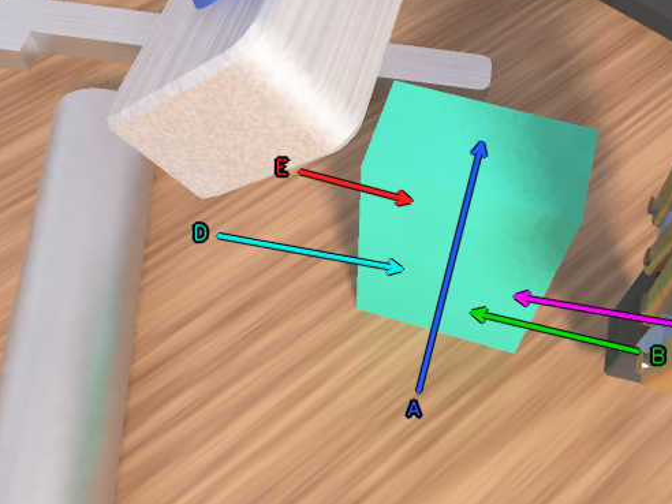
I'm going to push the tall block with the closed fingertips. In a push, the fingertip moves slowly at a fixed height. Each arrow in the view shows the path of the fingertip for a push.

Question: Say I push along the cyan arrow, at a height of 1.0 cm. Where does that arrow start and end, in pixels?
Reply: From (219, 235) to (400, 268)

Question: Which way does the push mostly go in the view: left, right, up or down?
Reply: right

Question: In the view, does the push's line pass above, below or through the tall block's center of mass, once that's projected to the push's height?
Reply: Through it

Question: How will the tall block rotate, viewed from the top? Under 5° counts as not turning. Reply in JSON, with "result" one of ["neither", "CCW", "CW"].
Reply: {"result": "neither"}
